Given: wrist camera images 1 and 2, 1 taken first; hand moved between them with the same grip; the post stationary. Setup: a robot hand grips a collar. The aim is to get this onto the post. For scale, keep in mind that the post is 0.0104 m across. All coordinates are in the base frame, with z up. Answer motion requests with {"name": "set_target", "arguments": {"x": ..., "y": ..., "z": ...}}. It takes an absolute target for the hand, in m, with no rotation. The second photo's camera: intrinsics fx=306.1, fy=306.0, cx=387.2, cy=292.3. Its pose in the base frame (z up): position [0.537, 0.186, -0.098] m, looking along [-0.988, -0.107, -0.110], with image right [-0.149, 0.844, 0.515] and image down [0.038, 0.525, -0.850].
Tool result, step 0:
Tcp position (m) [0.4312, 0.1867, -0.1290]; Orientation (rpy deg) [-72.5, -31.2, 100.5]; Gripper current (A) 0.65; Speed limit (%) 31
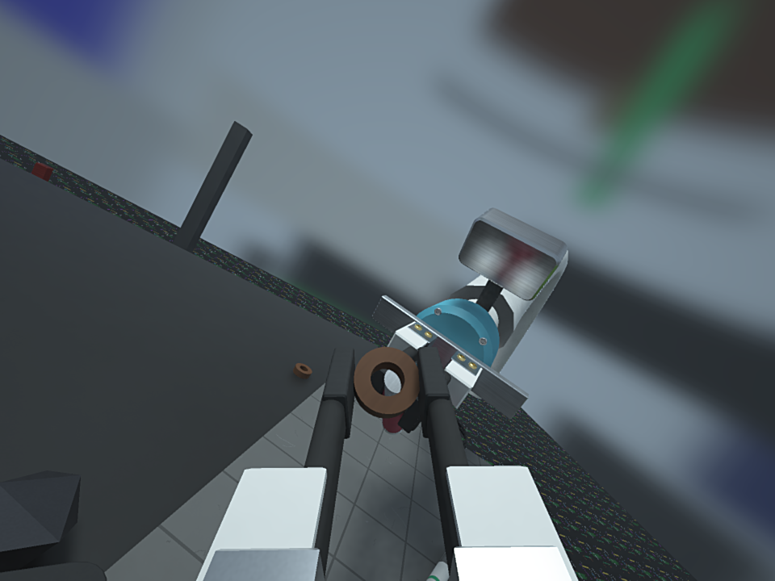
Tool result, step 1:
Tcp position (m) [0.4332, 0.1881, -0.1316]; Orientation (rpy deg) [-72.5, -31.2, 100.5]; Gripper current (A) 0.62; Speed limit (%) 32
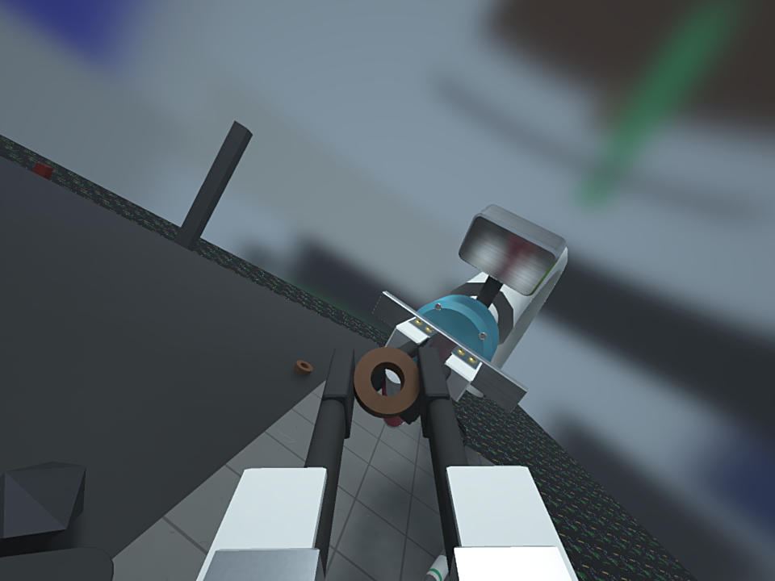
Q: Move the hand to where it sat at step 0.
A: {"name": "set_target", "arguments": {"x": 0.4312, "y": 0.1867, "z": -0.1290}}
